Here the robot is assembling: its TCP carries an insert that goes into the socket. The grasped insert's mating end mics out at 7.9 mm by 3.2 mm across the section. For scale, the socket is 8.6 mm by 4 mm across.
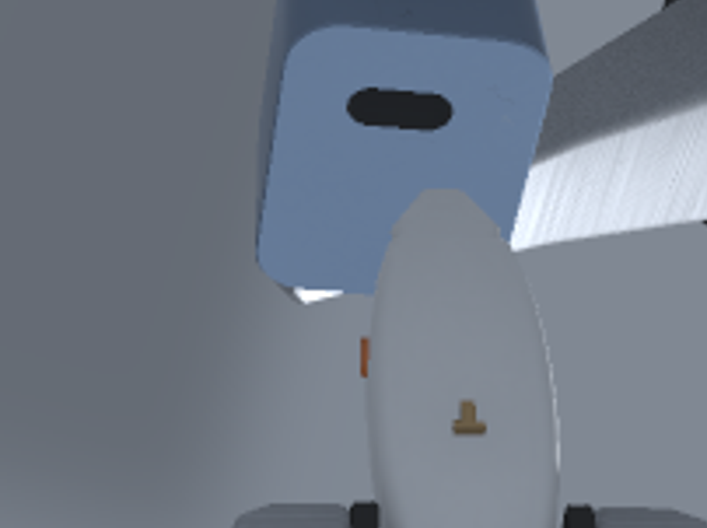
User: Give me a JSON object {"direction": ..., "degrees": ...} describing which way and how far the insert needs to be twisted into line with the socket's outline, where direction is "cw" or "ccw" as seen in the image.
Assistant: {"direction": "cw", "degrees": 6}

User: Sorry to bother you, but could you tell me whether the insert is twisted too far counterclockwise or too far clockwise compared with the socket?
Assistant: Counterclockwise

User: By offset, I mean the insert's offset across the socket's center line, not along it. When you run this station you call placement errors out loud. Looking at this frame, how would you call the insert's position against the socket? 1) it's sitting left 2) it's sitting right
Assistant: 2

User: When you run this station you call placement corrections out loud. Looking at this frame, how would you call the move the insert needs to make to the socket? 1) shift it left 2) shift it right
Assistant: 1

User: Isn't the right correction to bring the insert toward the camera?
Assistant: No

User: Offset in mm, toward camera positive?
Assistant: 1.6 mm

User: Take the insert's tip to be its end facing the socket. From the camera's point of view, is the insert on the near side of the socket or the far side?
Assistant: The near side.

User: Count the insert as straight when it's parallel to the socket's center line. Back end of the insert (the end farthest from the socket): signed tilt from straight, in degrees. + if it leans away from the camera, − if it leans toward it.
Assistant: 6°

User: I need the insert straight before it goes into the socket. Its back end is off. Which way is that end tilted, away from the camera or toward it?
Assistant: Away from the camera.

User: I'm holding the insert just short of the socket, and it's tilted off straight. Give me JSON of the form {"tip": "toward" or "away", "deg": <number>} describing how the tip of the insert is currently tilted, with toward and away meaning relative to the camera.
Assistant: {"tip": "toward", "deg": 6}
